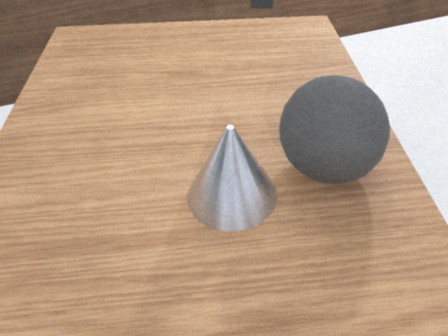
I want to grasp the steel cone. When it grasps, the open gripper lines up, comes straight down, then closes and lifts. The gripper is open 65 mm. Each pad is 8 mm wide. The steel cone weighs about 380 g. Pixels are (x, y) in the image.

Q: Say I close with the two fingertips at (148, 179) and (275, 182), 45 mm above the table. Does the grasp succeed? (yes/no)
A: no
